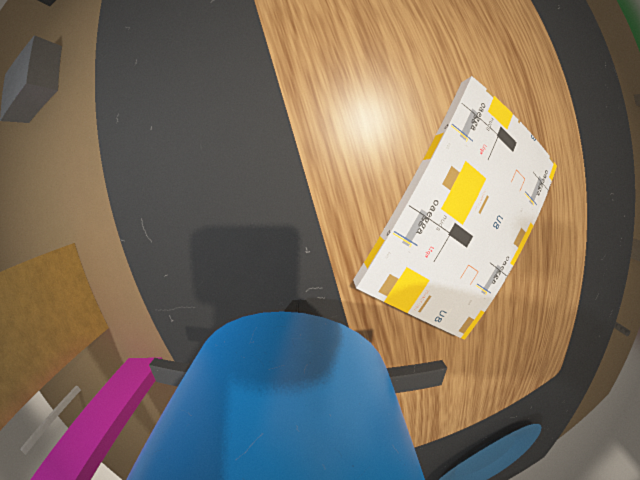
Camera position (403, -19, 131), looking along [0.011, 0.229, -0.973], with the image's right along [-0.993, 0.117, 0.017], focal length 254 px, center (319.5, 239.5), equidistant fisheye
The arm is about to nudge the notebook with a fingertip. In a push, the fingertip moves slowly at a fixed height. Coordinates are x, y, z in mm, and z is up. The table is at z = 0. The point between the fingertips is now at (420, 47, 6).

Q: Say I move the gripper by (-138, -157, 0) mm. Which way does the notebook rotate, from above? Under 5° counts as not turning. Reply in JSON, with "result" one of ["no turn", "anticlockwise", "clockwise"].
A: {"result": "no turn"}

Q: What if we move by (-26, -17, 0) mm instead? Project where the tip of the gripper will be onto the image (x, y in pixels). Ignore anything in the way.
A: (343, 274)

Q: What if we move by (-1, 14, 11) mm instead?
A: (303, 339)

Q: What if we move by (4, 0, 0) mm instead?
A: (293, 308)

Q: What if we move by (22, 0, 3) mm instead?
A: (261, 313)
